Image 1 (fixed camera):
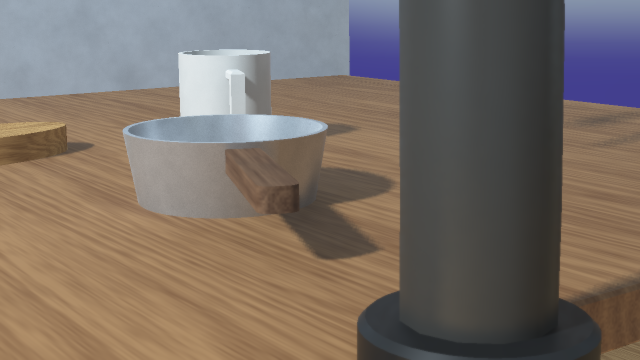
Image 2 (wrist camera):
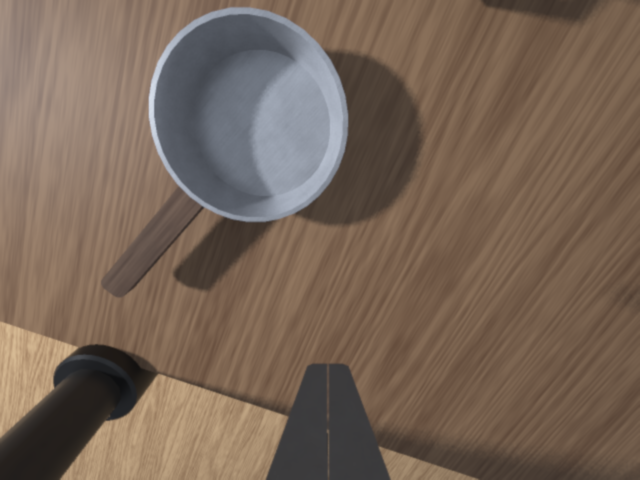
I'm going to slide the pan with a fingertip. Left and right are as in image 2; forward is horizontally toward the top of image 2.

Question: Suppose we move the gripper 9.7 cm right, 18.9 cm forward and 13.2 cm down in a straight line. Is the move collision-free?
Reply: No.
